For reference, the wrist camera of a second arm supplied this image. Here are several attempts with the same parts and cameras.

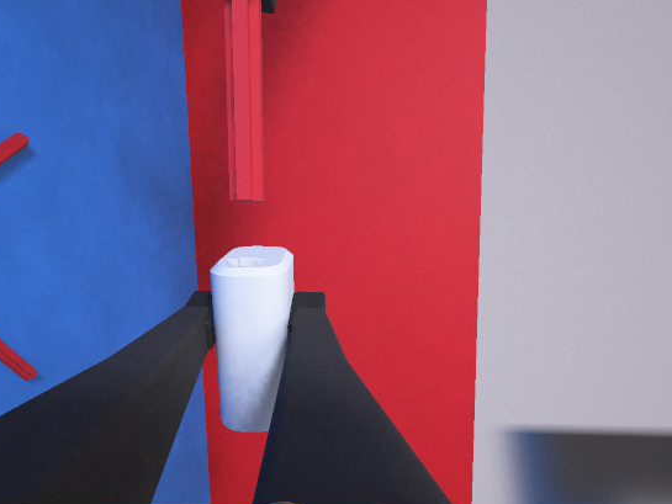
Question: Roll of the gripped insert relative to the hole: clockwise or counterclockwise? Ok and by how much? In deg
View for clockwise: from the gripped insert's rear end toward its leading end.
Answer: 1° clockwise
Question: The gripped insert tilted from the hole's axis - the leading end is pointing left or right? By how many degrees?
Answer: 1° left
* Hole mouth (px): [245, 261]
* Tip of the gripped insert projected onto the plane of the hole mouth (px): [249, 254]

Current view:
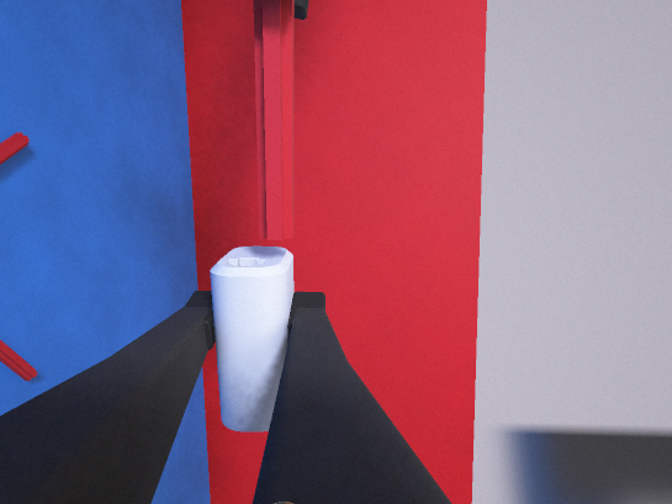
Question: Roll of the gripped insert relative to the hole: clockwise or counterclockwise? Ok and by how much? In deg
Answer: 2° clockwise
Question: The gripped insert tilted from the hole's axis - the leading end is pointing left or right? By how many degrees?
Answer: 1° left
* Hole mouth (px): [245, 261]
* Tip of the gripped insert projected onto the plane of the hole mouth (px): [277, 259]

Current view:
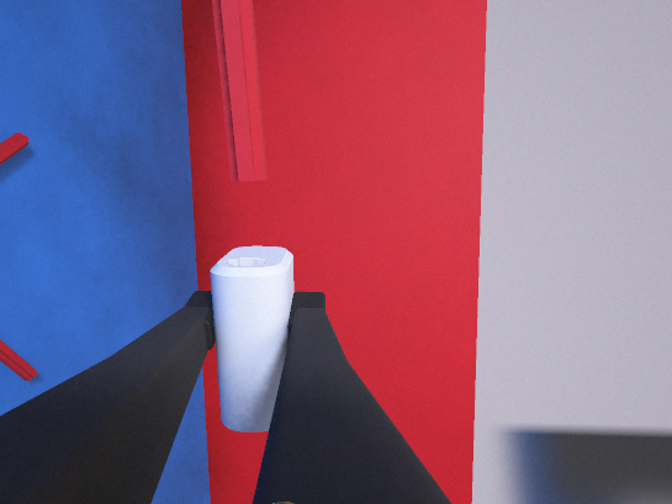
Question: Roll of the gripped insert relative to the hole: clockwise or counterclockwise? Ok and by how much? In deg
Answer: 0°
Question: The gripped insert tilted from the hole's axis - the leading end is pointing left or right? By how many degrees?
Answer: 3° right
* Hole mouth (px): [245, 261]
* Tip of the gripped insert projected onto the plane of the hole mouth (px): [253, 258]

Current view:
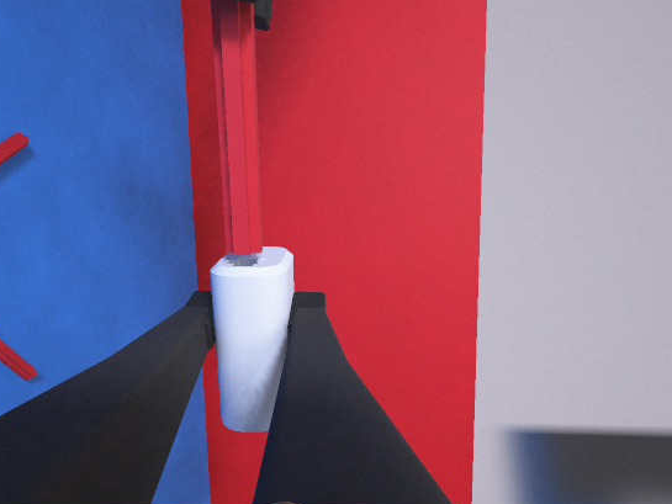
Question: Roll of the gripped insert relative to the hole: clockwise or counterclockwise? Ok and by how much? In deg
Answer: 0°
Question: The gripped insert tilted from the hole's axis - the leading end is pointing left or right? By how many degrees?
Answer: 0°
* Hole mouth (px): [245, 261]
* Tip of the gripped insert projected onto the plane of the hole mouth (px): [245, 261]

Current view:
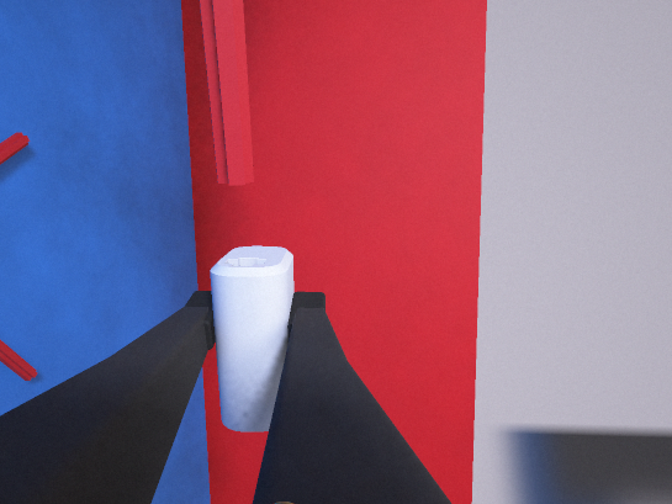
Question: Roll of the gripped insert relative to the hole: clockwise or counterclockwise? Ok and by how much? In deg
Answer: 16° counterclockwise
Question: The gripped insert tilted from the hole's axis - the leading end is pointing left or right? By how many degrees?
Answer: 1° right
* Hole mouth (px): [245, 261]
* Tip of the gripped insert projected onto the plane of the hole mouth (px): [239, 260]

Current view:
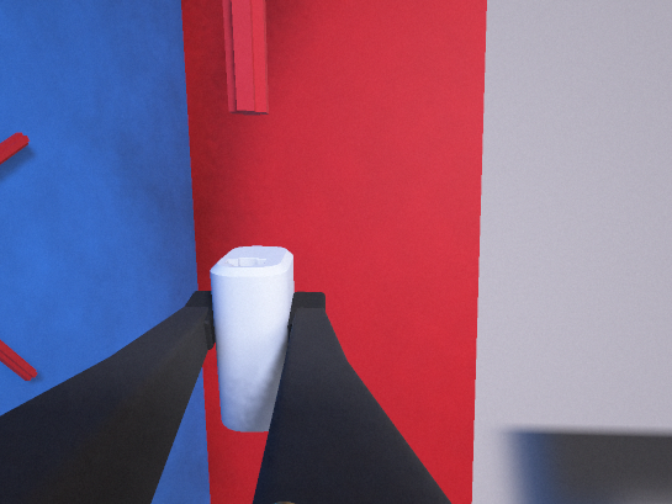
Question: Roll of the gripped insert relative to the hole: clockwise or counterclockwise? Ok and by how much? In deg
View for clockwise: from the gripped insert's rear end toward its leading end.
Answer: 0°
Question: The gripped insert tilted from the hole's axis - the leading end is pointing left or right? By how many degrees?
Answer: 0°
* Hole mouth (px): [245, 261]
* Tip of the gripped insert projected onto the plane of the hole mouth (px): [255, 262]

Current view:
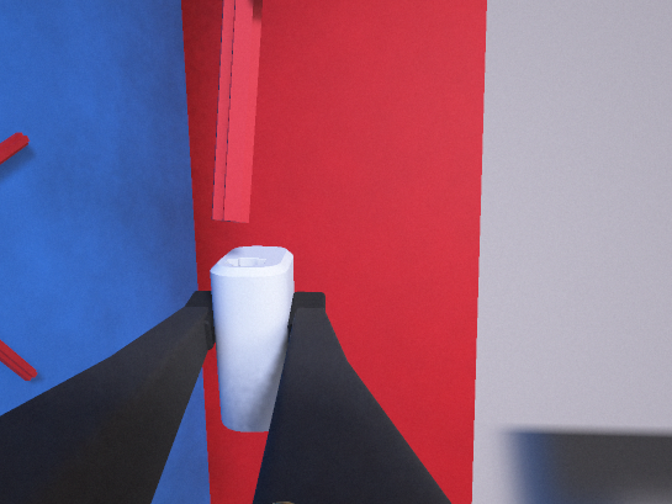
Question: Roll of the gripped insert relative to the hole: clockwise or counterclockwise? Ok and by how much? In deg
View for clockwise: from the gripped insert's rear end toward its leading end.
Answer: 18° counterclockwise
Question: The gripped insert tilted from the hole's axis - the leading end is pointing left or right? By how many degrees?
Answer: 6° left
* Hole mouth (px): [245, 261]
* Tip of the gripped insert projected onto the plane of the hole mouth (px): [232, 263]
